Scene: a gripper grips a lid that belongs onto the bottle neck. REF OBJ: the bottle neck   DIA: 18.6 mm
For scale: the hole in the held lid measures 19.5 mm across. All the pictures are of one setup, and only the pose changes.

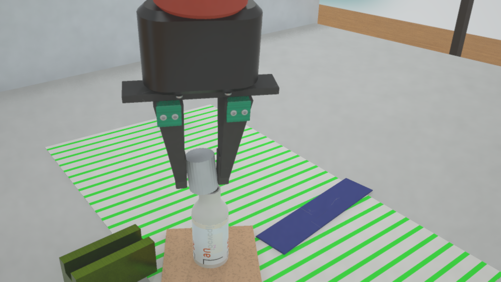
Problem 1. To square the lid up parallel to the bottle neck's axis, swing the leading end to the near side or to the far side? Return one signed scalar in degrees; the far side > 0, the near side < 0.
-1
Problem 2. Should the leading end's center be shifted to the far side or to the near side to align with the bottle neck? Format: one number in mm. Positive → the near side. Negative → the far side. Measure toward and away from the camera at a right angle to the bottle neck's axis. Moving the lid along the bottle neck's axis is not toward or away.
-0.7
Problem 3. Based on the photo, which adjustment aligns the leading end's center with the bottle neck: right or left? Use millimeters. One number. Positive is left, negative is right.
-4.8
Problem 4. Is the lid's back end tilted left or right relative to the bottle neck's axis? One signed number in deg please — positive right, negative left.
-5
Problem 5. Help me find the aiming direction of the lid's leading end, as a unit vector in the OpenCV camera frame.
[0.07, 0.88, 0.47]

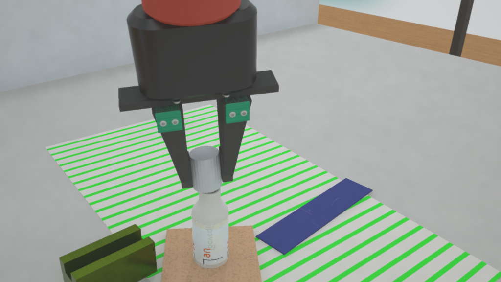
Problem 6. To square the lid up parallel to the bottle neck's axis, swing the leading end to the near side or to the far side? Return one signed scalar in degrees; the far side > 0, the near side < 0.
0
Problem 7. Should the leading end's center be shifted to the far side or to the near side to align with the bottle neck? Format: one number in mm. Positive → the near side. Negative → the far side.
-1.6
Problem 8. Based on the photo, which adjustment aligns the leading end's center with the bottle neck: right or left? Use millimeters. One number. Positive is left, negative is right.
-1.8
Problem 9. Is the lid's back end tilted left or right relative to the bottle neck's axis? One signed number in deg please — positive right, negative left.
-4
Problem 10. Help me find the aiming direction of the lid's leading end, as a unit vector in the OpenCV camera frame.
[0.05, 0.88, 0.46]

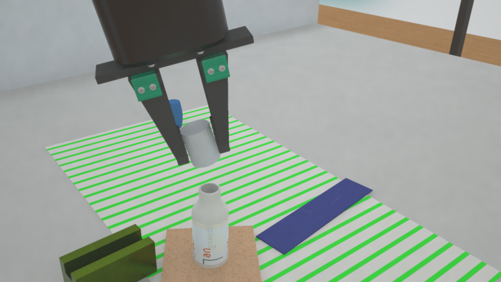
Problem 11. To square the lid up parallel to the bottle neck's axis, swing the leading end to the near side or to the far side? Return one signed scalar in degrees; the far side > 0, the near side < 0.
-2
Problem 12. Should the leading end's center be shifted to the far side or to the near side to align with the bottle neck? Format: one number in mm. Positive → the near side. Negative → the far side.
+1.3
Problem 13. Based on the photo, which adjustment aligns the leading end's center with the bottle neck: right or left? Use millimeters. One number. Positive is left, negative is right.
-2.2
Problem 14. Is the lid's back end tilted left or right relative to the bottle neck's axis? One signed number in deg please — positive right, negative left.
-16
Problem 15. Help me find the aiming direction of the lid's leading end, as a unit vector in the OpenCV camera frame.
[0.26, 0.83, 0.49]

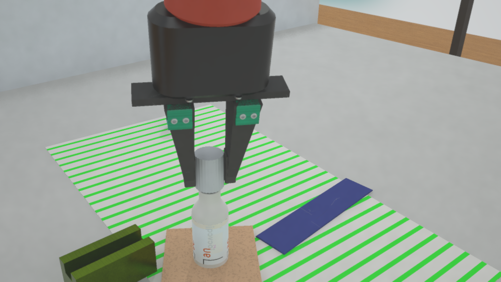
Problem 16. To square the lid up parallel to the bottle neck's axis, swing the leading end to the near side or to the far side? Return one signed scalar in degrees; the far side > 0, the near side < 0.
0
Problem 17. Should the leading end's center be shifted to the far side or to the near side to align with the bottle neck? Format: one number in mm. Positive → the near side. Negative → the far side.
0.0
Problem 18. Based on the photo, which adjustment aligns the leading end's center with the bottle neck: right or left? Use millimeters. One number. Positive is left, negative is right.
0.0
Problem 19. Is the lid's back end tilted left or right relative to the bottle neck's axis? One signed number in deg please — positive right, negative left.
0
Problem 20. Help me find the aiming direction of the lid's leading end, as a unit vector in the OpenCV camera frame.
[-0.02, 0.89, 0.45]

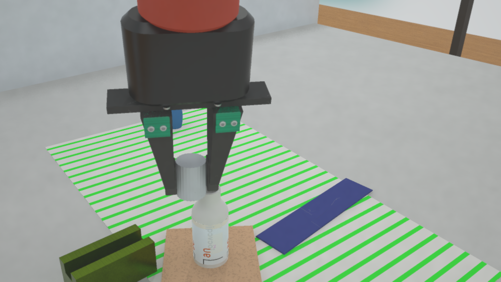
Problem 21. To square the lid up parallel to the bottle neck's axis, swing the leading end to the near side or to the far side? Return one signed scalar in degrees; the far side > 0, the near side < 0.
0
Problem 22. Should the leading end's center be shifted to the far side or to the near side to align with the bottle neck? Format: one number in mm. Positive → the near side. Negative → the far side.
-9.3
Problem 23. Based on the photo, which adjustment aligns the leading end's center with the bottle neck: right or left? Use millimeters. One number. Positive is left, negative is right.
-15.3
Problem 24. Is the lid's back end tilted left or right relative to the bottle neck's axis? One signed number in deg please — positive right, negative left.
+1
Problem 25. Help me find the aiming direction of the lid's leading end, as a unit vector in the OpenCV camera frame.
[-0.05, 0.89, 0.45]

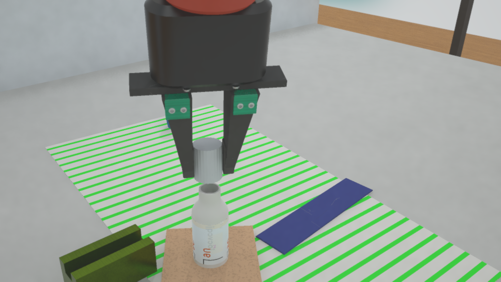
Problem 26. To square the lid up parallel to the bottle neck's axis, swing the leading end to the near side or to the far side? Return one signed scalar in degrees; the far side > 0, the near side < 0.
0
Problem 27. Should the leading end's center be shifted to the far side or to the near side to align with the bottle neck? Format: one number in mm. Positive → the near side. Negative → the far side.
+5.0
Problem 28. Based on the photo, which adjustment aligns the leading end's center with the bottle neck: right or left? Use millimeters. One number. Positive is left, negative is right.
-1.1
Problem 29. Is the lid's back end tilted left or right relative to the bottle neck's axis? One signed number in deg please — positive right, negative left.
0
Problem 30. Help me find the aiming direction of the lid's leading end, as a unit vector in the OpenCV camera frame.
[-0.02, 0.89, 0.46]

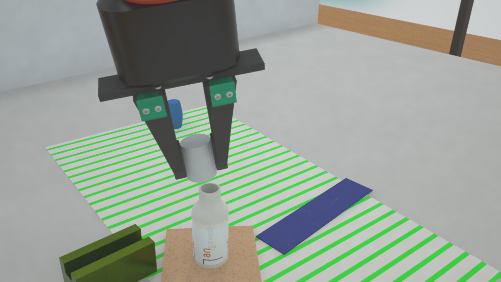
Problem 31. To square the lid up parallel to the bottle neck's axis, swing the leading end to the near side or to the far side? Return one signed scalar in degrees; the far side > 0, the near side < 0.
0
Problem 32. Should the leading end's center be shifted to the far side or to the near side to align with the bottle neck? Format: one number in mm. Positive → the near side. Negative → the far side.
-8.6
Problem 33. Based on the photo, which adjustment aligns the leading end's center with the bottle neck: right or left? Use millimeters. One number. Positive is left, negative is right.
-5.9
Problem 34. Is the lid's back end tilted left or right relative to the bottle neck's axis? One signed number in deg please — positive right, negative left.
-9
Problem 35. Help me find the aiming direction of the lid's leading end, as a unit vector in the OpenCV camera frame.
[0.13, 0.88, 0.47]

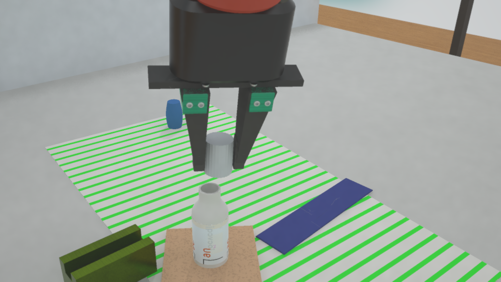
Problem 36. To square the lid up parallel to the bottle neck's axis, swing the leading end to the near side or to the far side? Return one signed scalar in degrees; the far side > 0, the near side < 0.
-1
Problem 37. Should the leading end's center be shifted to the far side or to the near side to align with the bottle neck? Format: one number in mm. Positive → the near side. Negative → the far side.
+9.5
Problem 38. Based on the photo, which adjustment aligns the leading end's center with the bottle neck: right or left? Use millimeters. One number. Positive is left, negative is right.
+7.1
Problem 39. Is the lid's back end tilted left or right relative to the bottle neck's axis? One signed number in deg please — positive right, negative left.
+2
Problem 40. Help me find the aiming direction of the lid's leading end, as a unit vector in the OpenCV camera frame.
[-0.07, 0.88, 0.47]
